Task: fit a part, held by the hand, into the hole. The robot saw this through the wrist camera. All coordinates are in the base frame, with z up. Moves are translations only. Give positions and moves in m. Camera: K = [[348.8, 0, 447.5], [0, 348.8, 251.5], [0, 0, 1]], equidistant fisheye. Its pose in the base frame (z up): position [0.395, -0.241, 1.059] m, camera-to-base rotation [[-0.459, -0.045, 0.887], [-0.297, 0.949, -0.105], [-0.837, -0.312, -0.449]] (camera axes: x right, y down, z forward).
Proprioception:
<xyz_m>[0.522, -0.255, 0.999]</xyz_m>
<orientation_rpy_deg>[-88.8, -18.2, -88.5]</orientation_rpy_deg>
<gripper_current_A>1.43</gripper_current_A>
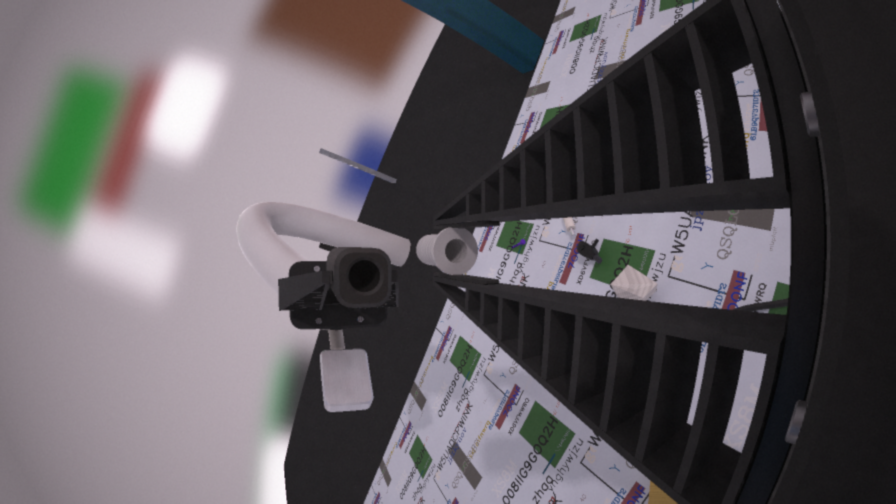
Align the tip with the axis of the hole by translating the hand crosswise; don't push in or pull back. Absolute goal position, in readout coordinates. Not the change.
[0.524, -0.235, 1.022]

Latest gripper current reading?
1.43 A

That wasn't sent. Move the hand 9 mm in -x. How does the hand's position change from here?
[-0.009, 0.000, 0.000]
